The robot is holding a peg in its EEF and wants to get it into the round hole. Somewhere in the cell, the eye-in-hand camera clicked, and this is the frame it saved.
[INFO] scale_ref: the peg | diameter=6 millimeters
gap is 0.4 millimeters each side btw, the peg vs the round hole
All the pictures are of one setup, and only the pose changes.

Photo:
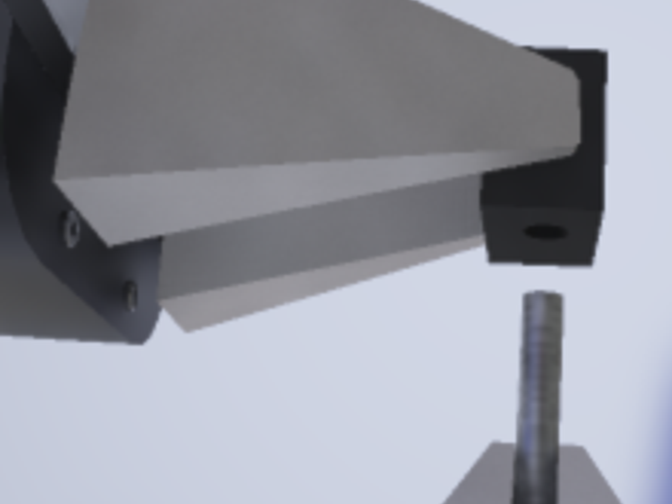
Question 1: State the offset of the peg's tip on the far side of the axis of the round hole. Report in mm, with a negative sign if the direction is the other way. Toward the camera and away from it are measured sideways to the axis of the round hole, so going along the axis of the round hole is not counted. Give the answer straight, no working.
0.0

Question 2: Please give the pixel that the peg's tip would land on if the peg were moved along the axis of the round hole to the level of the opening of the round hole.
(546, 232)

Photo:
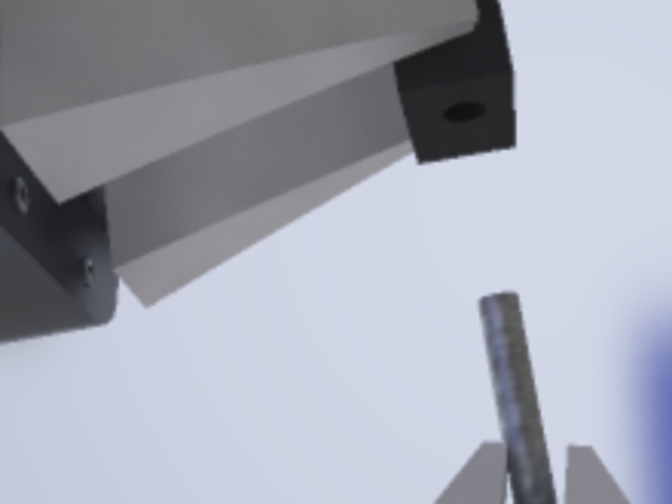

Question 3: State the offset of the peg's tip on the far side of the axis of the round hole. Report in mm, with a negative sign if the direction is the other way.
-0.2

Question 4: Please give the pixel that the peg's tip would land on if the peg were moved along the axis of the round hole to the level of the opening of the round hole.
(463, 111)

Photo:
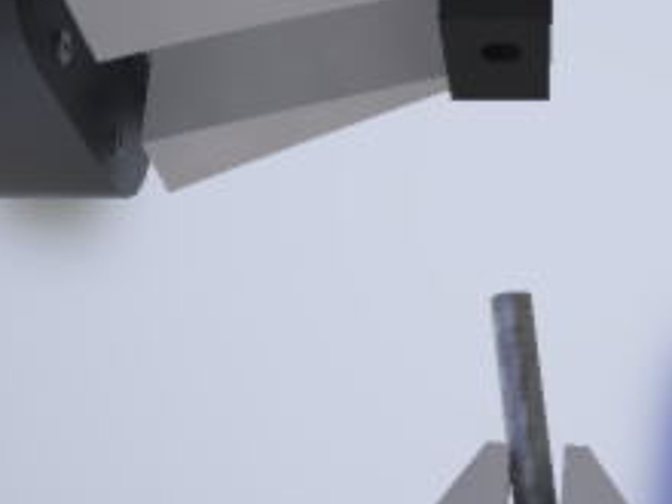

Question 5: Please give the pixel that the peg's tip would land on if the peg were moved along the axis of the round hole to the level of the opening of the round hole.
(515, 53)

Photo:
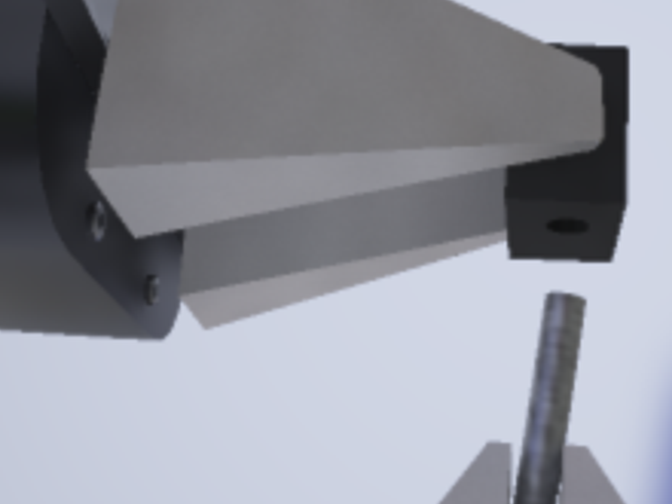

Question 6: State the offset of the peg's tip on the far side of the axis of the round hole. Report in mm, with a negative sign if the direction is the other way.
-1.3

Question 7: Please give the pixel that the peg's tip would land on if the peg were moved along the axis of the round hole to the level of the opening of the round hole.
(568, 223)
